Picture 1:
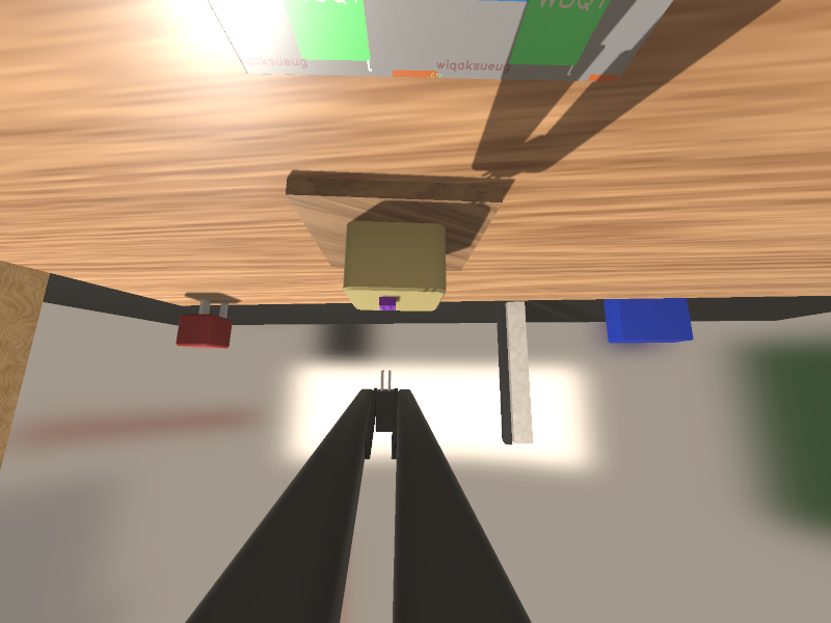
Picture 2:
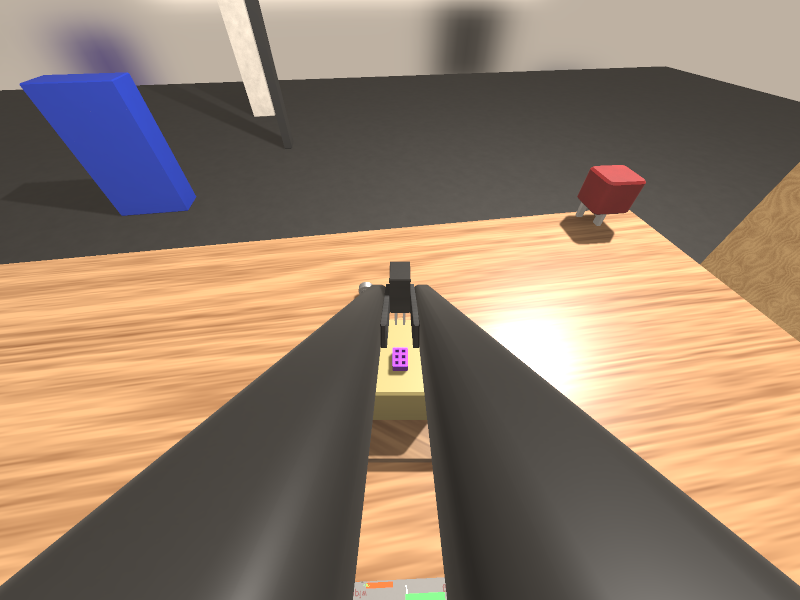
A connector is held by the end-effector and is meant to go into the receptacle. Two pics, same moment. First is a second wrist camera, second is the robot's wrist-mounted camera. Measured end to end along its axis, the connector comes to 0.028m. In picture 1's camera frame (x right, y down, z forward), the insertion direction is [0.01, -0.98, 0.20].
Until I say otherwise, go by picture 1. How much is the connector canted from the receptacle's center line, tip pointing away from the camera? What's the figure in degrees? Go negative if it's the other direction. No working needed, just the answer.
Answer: -3

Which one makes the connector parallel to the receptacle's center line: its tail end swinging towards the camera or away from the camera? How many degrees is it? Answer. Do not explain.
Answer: 3° towards

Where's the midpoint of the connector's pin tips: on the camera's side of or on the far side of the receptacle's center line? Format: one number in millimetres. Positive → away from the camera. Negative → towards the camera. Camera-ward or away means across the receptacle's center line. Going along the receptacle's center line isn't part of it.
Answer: 0.7

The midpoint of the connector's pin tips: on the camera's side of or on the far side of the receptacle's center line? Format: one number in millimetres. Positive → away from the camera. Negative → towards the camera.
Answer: 0.7
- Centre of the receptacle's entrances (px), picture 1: (387, 308)
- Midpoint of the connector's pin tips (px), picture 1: (386, 370)
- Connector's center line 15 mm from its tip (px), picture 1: (385, 402)
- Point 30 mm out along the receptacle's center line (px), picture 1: (386, 367)
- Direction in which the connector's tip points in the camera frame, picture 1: [0.01, -0.99, 0.15]
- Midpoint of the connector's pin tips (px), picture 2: (400, 318)
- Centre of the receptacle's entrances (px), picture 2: (400, 356)
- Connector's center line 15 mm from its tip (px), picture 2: (399, 293)
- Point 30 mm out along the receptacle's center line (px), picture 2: (400, 321)
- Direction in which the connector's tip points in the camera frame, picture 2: [0.00, 0.71, 0.70]
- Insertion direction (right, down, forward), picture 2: [0.00, 0.68, 0.74]
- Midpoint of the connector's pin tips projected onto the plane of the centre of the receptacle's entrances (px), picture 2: (400, 355)
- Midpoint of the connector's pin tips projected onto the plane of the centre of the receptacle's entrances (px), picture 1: (387, 308)
